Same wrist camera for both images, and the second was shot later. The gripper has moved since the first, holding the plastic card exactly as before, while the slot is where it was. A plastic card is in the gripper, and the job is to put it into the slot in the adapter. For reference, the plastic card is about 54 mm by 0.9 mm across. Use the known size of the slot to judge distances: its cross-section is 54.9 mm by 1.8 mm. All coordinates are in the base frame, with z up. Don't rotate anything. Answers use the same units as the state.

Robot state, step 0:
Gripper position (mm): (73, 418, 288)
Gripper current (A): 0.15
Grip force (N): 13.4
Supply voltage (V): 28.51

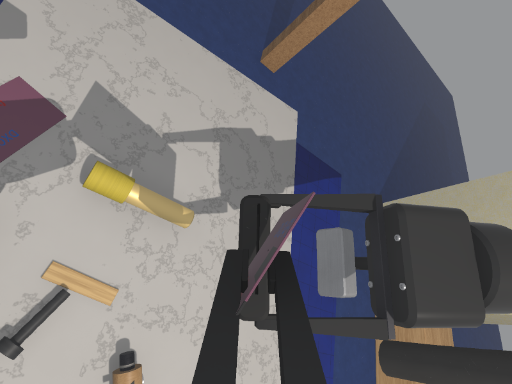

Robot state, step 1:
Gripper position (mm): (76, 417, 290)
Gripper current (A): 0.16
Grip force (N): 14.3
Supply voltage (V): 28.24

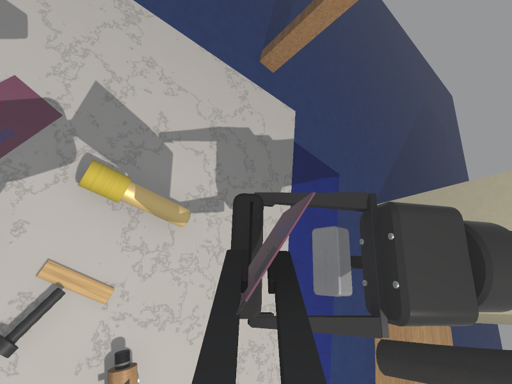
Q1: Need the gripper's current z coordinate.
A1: 290

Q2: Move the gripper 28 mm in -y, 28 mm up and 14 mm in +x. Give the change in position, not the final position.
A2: (14, -28, 28)
